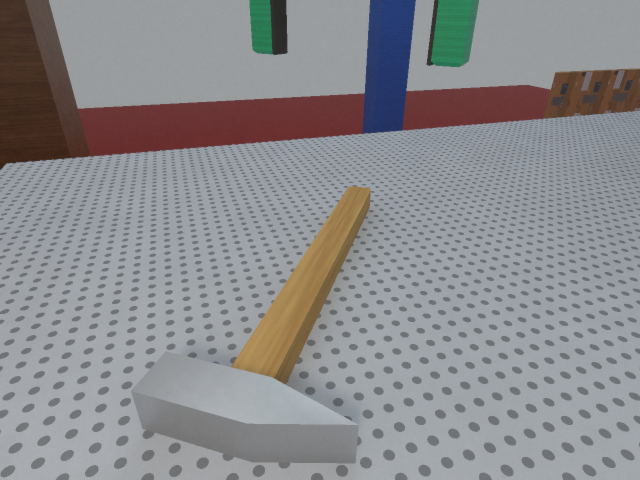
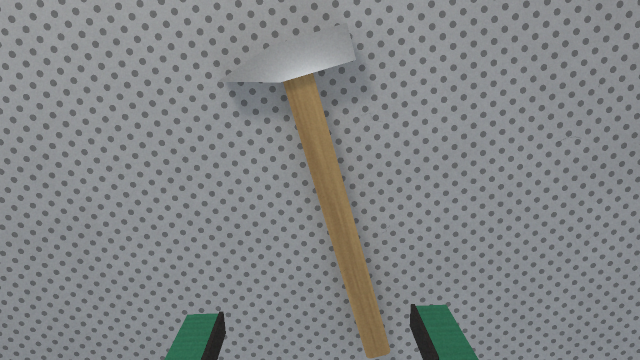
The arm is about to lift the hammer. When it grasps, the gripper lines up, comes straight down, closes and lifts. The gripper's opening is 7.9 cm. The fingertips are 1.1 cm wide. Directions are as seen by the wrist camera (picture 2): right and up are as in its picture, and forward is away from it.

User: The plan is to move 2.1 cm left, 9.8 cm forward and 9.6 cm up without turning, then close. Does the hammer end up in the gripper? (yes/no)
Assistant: yes

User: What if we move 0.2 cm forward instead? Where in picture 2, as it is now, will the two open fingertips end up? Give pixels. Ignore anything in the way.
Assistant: (226, 320) and (408, 313)

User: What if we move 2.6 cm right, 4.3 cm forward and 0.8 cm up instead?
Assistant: (292, 276) and (437, 270)
